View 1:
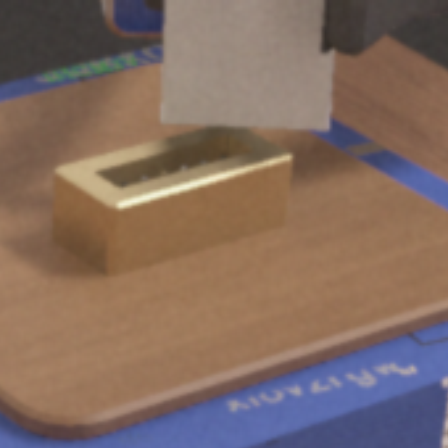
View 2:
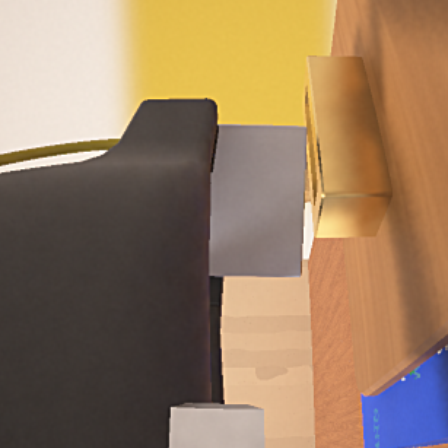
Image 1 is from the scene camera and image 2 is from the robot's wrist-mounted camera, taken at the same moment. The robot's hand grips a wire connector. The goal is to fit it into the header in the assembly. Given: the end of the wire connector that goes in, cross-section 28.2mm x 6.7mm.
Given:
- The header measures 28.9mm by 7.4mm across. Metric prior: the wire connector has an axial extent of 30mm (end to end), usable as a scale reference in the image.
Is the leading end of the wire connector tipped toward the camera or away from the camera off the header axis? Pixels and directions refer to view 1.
Toward
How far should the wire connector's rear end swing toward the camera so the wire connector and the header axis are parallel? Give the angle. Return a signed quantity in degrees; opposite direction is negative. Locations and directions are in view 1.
2
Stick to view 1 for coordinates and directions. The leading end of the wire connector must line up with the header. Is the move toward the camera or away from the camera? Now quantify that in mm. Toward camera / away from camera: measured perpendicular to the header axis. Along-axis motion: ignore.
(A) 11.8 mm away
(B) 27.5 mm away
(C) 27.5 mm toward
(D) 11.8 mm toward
D
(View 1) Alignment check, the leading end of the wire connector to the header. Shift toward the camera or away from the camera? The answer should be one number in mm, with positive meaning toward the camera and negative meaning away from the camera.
11.8
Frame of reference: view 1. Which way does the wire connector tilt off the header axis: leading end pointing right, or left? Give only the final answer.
Right
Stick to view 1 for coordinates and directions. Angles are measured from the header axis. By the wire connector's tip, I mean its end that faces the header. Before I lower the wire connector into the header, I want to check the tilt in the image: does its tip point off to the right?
Yes
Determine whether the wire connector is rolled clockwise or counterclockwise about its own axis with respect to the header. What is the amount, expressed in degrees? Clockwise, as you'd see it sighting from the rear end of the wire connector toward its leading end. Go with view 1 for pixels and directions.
41° clockwise
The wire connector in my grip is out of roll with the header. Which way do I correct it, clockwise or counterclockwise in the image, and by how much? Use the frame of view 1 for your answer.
Counterclockwise, by 41°.
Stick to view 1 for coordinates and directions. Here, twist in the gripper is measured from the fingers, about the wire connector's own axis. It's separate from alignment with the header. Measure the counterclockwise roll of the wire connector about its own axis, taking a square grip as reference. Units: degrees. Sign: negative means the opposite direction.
24
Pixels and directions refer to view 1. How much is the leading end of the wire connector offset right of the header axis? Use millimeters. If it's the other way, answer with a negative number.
11.1
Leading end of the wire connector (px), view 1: (245, 120)
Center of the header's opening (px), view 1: (175, 161)
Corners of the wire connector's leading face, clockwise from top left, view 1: (162, 109), (329, 117), (328, 132), (160, 124)
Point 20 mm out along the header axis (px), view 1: (183, 46)
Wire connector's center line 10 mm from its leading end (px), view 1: (248, 63)
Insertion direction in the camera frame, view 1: [-0.05, 0.80, 0.60]
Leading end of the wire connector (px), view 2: (302, 201)
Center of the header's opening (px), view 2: (310, 141)
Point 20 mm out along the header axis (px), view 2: (216, 142)
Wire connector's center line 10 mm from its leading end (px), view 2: (249, 200)
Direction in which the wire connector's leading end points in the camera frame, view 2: [1.00, 0.02, 0.02]
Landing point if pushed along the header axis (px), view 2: (317, 201)
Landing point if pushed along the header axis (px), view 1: (243, 136)
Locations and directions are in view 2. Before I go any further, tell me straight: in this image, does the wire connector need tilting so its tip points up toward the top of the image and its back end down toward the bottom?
Yes
